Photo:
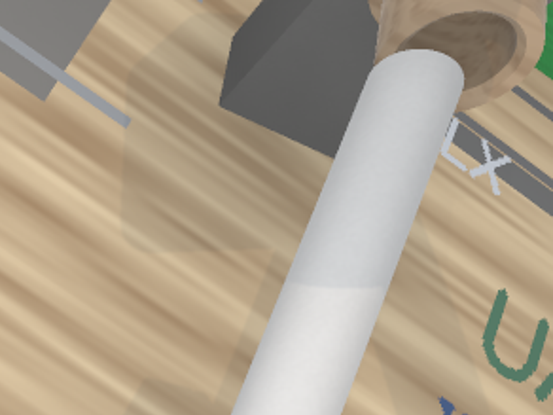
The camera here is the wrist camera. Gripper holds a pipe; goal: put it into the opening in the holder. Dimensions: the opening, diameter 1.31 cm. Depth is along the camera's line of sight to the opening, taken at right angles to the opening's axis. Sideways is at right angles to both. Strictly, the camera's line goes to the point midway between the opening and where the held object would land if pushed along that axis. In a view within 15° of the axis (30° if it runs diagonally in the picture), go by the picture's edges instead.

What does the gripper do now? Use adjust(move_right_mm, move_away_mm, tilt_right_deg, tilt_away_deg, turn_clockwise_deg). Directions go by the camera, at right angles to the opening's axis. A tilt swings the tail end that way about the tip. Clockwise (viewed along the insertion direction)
adjust(4.3, -1.4, 11, 1, 0)
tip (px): [413, 84]
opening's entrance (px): [453, 61]
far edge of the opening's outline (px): [448, 99]
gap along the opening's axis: 1.6 mm
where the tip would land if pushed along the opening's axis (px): [414, 75]
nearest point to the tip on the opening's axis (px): [453, 70]
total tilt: 11 degrees
